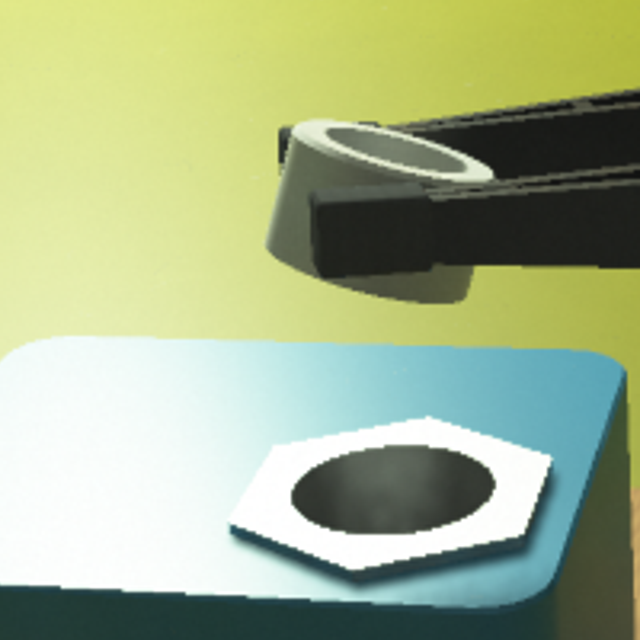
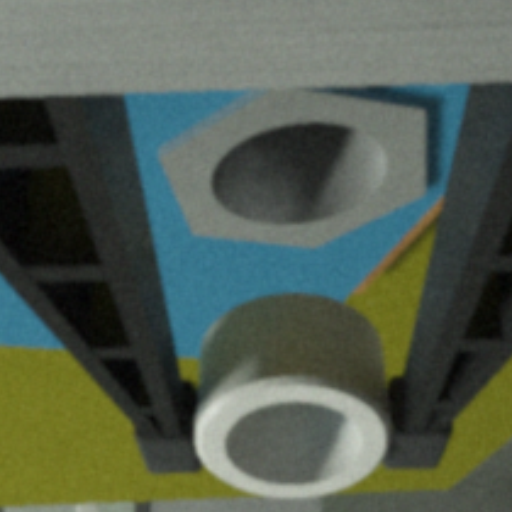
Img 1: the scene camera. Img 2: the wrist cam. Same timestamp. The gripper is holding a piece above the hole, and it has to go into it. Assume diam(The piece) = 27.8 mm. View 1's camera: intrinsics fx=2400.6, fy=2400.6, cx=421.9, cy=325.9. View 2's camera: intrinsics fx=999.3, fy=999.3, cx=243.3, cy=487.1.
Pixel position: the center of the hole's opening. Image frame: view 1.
(393, 488)

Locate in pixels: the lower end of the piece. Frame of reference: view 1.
(366, 268)

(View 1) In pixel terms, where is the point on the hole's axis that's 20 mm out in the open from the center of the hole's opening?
(382, 353)

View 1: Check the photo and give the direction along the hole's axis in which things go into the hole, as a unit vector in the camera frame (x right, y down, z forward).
[0.06, 0.92, 0.38]

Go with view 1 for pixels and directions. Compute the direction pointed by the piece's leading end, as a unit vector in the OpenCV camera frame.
[-0.25, 0.94, 0.24]

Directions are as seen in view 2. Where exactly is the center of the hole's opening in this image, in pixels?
(298, 177)

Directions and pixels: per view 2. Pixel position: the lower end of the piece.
(290, 359)

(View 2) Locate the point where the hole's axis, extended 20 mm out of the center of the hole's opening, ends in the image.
(312, 291)

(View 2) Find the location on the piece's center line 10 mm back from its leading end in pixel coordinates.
(292, 411)

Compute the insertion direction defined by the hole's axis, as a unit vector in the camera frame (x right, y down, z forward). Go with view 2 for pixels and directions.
[-0.09, -0.96, 0.28]

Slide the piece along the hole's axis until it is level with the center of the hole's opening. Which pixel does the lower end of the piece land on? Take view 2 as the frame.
(271, 183)

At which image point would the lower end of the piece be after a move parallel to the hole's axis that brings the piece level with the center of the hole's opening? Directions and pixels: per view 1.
(382, 476)

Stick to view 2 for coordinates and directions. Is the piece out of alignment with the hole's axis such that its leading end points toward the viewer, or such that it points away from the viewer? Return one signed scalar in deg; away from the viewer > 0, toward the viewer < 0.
19

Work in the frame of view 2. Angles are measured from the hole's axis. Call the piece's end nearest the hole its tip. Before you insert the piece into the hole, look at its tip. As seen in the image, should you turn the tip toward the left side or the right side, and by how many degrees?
The left side, 3 degrees

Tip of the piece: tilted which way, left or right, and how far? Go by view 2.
3° to the right

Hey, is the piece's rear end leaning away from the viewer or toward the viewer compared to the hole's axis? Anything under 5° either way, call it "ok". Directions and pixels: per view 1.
Away

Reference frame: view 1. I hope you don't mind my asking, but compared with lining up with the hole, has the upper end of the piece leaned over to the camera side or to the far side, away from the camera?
Far side
